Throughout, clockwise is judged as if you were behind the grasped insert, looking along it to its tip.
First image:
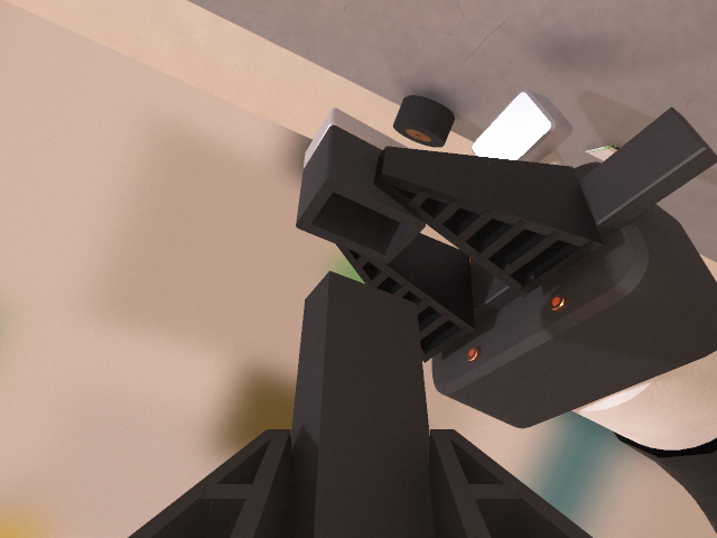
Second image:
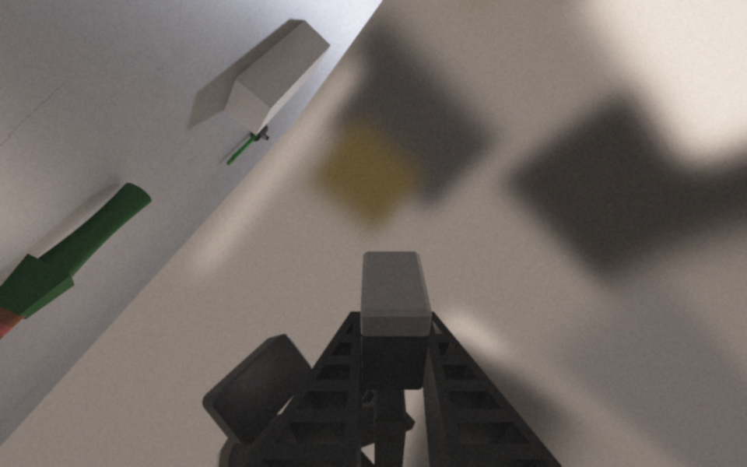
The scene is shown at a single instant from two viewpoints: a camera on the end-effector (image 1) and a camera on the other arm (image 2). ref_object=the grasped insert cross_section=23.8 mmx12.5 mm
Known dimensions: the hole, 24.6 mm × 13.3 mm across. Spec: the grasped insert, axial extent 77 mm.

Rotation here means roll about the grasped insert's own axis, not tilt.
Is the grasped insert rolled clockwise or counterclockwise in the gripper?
clockwise
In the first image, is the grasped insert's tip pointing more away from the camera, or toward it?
away
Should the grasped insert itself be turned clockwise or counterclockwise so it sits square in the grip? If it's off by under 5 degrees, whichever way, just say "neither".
counterclockwise
